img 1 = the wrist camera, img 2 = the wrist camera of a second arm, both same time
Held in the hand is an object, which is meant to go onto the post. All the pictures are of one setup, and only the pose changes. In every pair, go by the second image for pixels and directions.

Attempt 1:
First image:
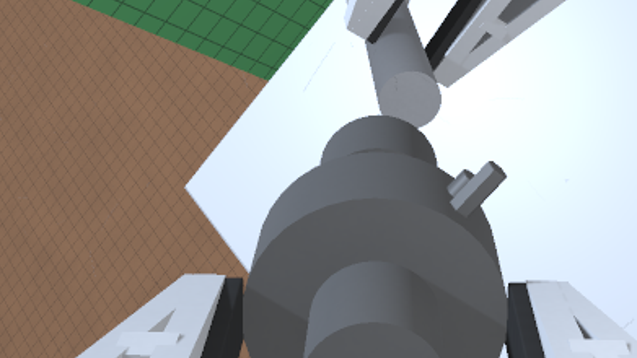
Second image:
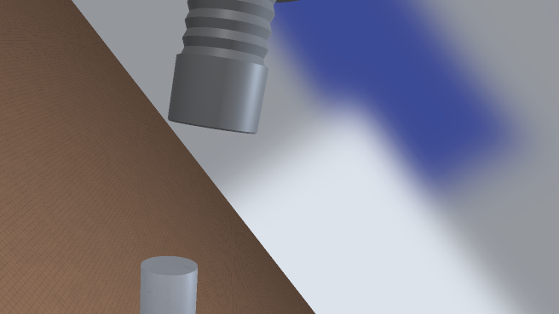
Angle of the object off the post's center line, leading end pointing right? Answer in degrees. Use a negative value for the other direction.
-6
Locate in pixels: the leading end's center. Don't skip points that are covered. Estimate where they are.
x=212, y=126
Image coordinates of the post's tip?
x=169, y=265
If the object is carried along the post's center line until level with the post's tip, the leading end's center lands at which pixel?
x=205, y=260
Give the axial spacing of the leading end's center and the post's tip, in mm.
27.2 mm

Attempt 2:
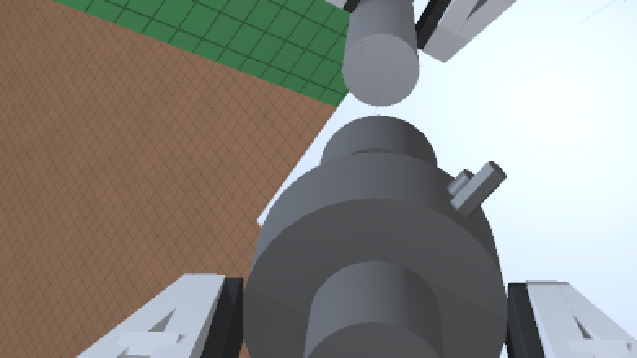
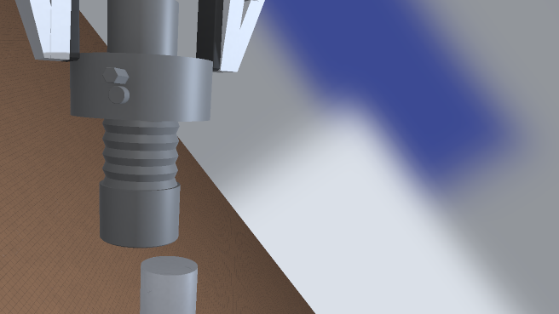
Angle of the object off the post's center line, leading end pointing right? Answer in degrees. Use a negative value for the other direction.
0
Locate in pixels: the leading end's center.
x=139, y=236
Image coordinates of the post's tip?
x=169, y=265
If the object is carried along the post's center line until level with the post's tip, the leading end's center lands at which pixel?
x=139, y=244
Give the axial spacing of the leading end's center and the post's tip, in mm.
1.8 mm

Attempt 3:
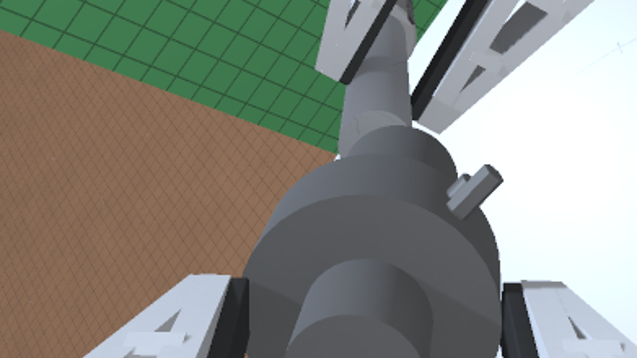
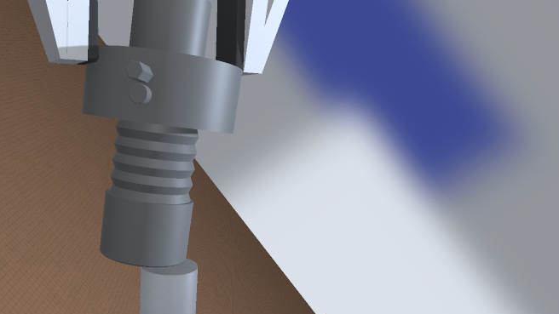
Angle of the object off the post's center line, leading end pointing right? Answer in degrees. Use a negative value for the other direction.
-5
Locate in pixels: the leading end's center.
x=142, y=254
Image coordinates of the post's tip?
x=169, y=265
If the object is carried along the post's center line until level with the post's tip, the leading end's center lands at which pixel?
x=142, y=260
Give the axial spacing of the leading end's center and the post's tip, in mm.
1.3 mm

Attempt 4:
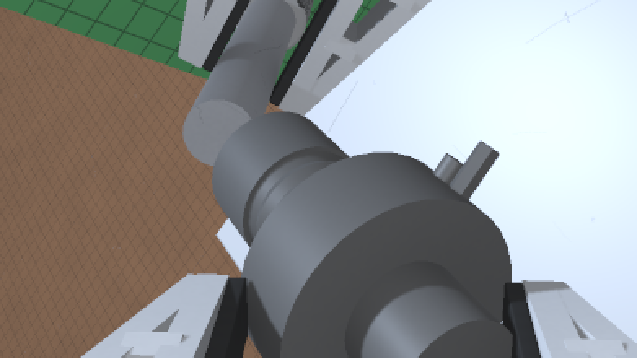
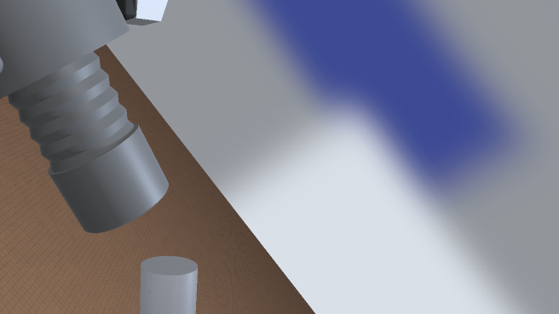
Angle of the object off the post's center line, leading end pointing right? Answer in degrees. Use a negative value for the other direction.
28
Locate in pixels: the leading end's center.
x=126, y=205
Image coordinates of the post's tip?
x=169, y=265
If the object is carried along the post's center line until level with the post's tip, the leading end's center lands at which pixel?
x=125, y=272
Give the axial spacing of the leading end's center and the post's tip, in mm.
13.0 mm

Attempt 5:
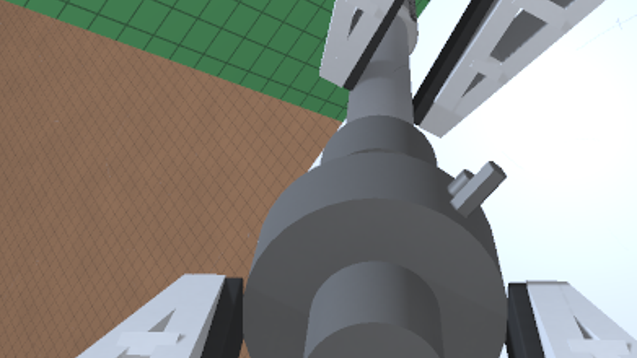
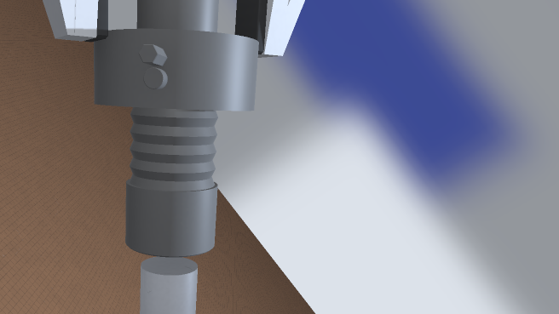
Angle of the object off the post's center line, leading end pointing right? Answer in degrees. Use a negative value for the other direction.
0
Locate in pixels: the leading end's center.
x=170, y=243
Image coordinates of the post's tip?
x=169, y=265
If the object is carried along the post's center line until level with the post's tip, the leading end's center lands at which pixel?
x=169, y=265
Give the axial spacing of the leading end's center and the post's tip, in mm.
4.5 mm
